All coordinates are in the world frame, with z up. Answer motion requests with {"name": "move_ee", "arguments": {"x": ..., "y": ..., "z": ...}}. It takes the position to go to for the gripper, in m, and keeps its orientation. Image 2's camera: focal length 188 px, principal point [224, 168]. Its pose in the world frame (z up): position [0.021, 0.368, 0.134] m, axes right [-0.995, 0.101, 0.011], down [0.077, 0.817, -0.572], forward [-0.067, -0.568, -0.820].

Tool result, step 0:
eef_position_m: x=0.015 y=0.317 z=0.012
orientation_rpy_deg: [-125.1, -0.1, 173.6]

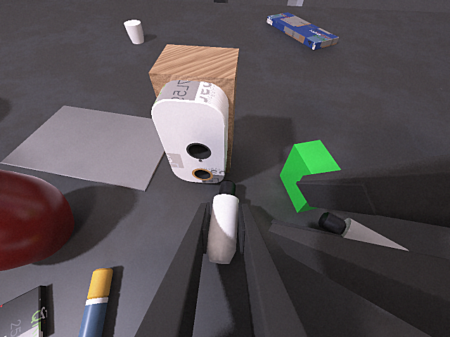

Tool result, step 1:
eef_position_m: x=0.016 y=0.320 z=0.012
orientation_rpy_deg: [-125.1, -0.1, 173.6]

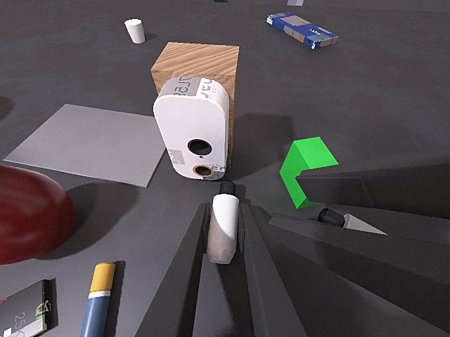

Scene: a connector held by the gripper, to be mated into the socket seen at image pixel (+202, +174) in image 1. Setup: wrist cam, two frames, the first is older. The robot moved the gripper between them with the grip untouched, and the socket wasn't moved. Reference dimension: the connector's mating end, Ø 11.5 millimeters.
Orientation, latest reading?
[-125.1, -0.1, 173.6]
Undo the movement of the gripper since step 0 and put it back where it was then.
{"name": "move_ee", "arguments": {"x": 0.015, "y": 0.317, "z": 0.012}}
